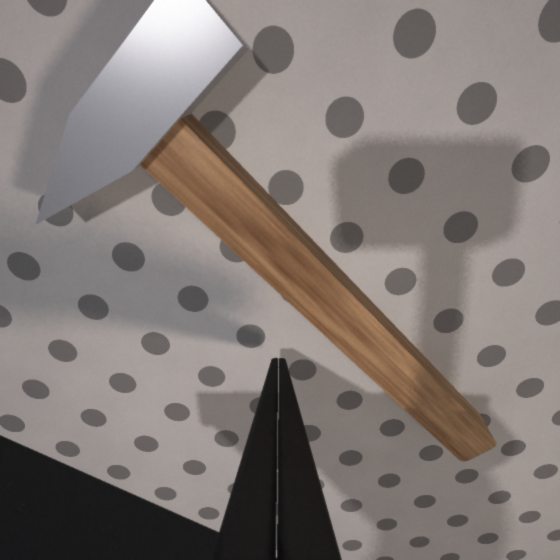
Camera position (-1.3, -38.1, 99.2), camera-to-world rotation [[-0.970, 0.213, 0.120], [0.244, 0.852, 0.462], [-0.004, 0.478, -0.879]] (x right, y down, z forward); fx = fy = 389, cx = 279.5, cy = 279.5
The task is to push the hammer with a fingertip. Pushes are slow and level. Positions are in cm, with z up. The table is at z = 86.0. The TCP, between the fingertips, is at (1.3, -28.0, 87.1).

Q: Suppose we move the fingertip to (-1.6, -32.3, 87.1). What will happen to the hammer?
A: It slides, and turns counterclockwise by about 20° (seen from above).

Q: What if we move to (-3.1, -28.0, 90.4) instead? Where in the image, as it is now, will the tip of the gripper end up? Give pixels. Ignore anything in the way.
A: (414, 407)

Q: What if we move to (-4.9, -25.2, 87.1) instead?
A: (440, 386)
